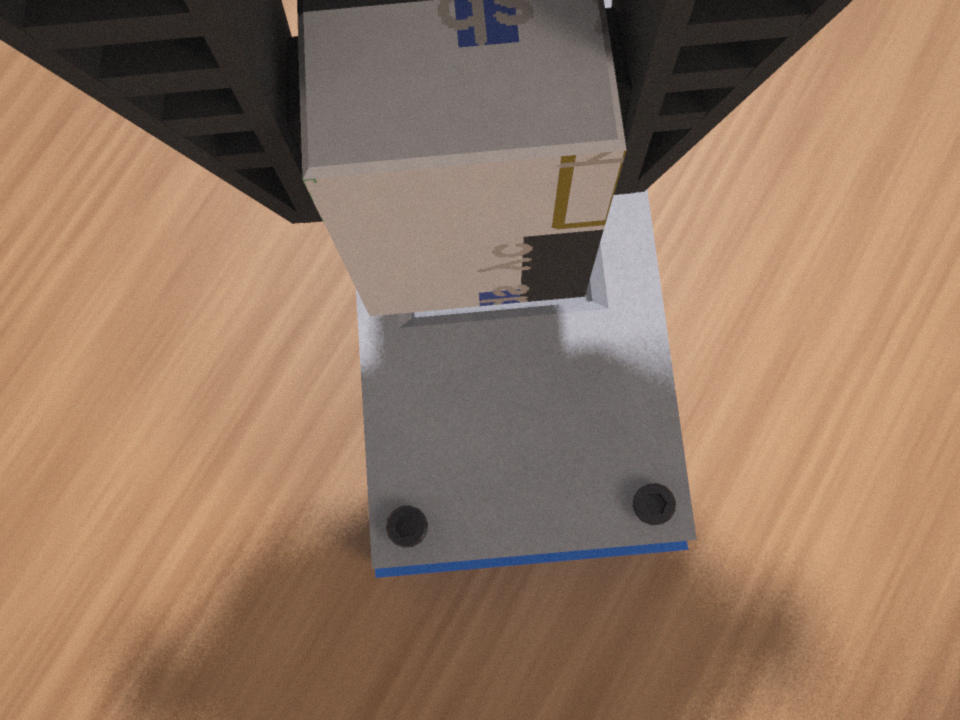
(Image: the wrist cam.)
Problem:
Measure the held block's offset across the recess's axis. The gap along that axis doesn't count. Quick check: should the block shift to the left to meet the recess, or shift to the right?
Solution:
It should shift to the right.

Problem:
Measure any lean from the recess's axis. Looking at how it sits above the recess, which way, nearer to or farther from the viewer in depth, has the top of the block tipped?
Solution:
Away from the viewer

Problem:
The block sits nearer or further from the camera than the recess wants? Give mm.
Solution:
Nearer, 7 mm.
